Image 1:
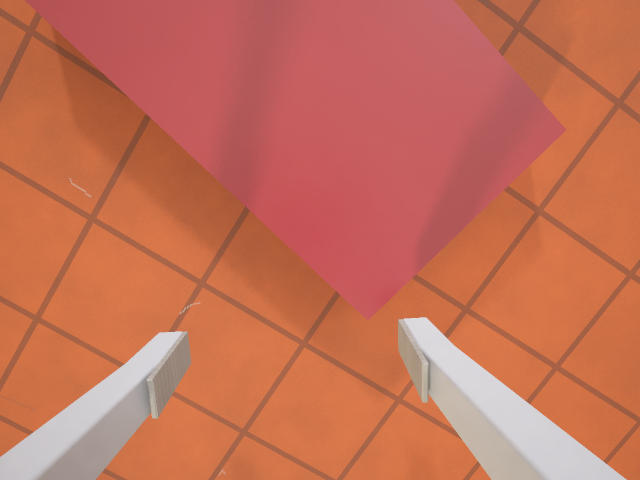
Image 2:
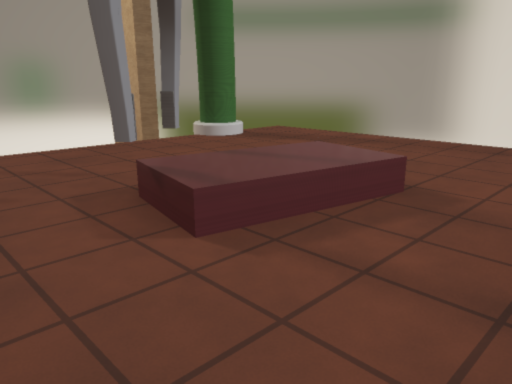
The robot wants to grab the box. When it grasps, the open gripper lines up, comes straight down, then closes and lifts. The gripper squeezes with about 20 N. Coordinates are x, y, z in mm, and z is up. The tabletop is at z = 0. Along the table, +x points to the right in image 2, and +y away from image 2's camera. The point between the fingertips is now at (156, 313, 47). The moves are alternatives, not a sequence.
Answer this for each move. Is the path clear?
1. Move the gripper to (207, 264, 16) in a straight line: No.
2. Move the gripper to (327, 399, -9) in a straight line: No.
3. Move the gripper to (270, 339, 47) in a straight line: Yes.
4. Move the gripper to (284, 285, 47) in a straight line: Yes.
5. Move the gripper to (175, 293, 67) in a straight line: Yes.
